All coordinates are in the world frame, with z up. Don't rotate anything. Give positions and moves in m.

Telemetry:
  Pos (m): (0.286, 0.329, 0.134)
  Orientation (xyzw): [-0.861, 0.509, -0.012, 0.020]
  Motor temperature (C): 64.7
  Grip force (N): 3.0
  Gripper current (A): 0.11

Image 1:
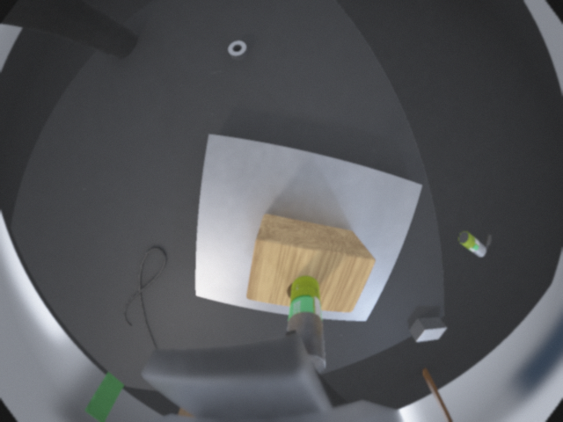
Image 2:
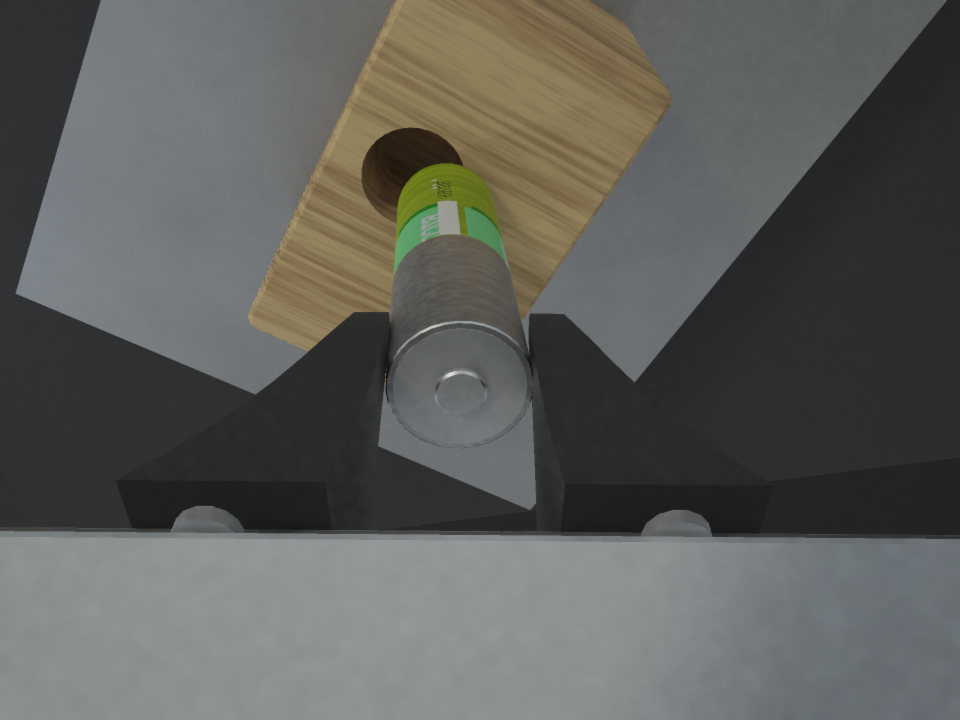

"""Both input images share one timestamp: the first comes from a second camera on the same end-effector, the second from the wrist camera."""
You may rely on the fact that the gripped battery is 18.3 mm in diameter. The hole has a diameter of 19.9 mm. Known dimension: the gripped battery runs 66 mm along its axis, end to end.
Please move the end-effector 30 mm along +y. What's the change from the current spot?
(0.000, 0.030, 0.000)
